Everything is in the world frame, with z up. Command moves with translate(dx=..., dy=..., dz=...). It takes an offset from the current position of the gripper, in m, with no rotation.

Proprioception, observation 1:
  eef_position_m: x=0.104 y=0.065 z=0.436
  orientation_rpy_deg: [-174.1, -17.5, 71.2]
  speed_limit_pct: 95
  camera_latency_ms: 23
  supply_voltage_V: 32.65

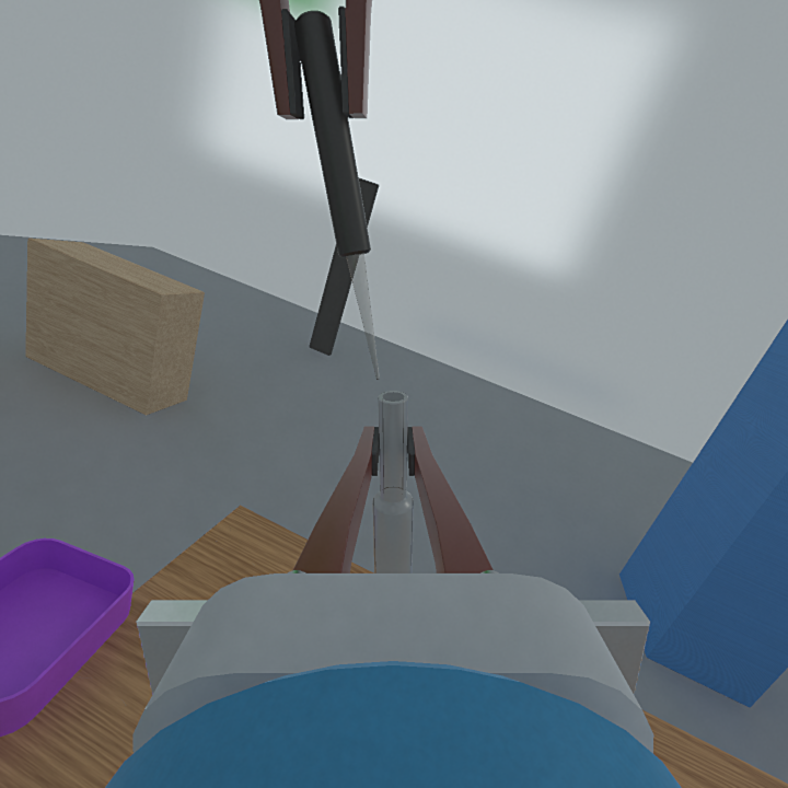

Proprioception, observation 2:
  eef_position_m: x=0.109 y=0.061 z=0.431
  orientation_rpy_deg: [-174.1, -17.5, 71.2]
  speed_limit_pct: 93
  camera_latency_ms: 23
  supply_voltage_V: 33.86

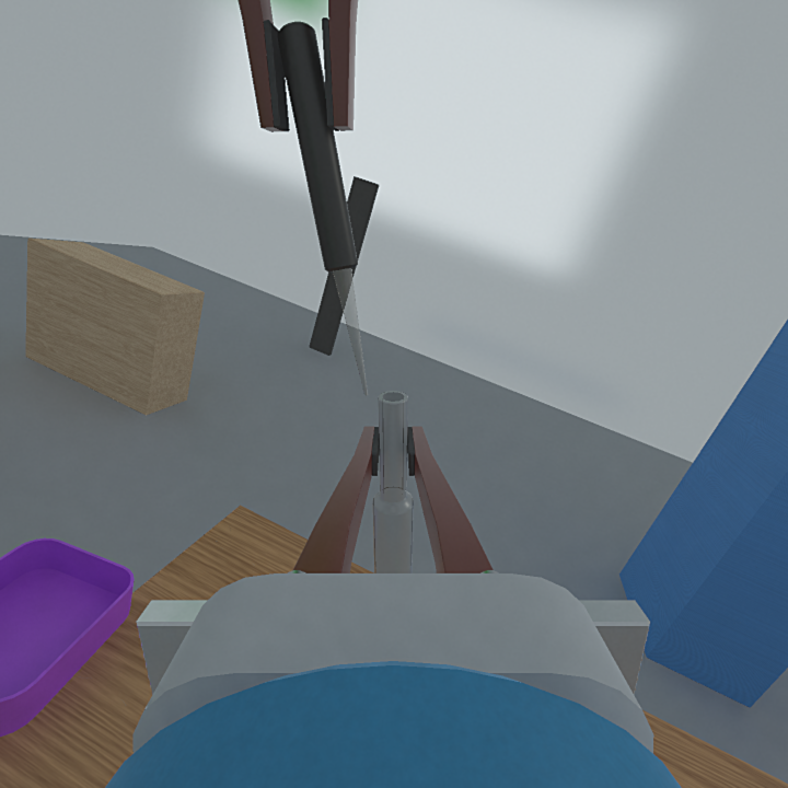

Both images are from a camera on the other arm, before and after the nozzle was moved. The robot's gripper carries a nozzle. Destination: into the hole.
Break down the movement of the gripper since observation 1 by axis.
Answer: x=0.005 y=-0.004 z=-0.005
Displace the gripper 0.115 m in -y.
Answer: translate(dx=0.000, dy=-0.115, dz=0.000)
